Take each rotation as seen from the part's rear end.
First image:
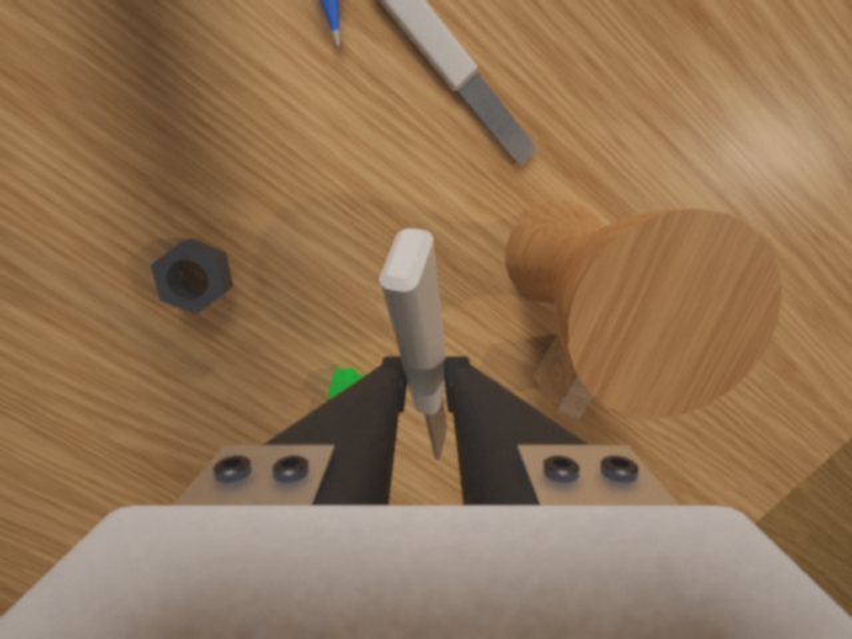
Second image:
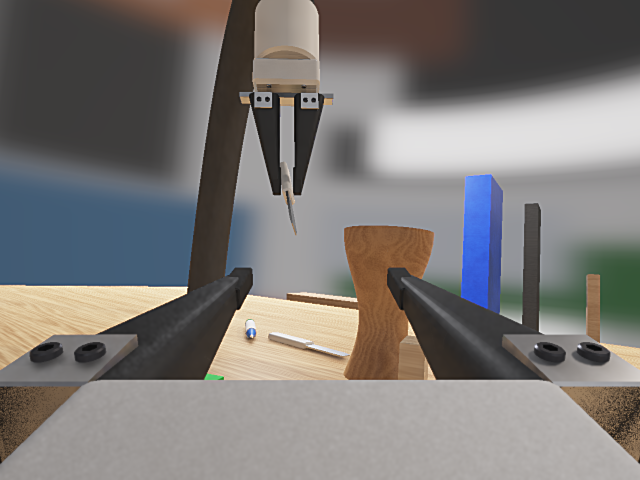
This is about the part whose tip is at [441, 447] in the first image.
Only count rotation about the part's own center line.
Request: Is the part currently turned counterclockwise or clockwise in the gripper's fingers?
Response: Clockwise
